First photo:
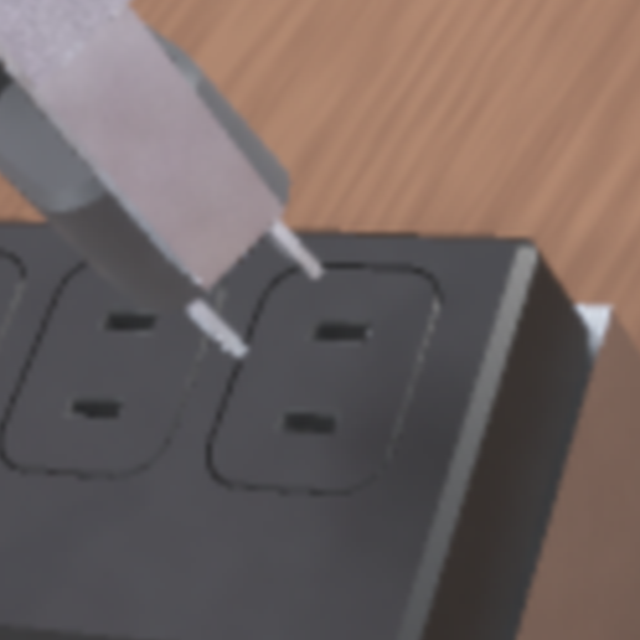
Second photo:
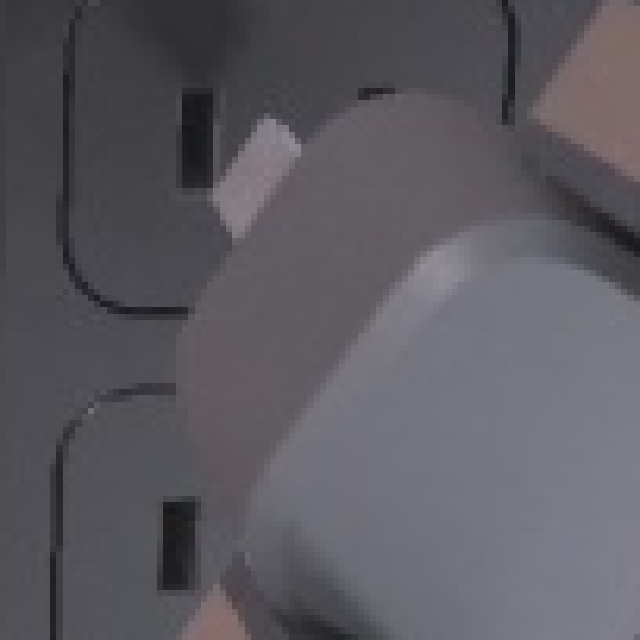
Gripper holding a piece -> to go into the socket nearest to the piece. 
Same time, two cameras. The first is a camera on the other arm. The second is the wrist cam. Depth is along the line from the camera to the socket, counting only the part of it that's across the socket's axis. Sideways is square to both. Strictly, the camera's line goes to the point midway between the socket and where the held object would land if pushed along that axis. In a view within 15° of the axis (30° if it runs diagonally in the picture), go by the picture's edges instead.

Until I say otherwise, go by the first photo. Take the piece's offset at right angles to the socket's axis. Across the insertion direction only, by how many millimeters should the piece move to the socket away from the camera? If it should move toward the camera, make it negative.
-1 mm
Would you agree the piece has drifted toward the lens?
No
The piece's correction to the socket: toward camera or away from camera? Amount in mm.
Toward camera, 1 mm.
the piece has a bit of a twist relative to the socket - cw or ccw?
cw
